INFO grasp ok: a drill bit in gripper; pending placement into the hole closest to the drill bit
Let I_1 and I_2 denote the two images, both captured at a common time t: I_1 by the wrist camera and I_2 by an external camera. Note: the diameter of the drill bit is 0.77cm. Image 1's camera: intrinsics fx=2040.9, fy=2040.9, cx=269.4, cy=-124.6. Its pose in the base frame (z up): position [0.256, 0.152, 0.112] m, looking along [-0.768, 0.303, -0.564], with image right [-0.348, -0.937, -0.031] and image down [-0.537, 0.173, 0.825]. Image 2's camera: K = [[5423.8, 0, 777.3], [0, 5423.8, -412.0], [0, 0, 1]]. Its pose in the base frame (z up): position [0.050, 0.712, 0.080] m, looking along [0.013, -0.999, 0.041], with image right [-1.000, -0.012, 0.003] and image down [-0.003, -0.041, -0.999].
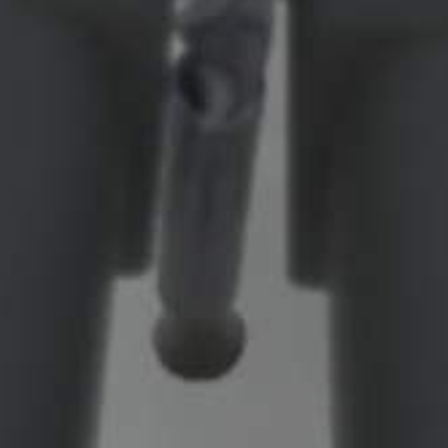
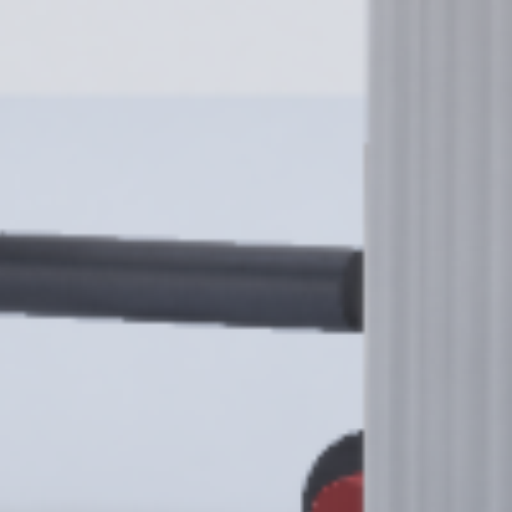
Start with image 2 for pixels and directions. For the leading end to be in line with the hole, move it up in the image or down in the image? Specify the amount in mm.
Up, 1.7 mm
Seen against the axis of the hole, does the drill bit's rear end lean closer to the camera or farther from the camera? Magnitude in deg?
Farther, 5°
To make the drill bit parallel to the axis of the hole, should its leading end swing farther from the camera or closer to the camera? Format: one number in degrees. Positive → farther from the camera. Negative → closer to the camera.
5
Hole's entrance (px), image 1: (199, 335)
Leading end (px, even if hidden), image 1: (197, 286)
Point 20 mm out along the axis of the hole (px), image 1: (189, 248)
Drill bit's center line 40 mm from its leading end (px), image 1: (216, 79)
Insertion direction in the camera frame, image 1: [0.02, 0.56, 0.83]
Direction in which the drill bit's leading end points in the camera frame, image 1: [-0.07, 0.56, 0.83]
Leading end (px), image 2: (369, 290)
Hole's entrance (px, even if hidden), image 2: (448, 274)
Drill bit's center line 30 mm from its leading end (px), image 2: (84, 277)
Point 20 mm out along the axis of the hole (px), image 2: (246, 267)
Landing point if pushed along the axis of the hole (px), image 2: (448, 293)
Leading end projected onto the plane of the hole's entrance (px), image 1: (200, 318)
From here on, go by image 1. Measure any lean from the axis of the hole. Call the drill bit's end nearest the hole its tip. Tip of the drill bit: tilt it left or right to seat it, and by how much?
Right by 5°
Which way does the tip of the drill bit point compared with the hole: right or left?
Left
